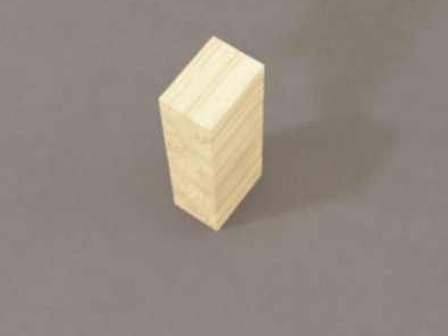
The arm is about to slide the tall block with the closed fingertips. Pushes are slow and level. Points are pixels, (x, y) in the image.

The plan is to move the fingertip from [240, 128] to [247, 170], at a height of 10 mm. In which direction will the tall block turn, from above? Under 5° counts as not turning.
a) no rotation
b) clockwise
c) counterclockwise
b
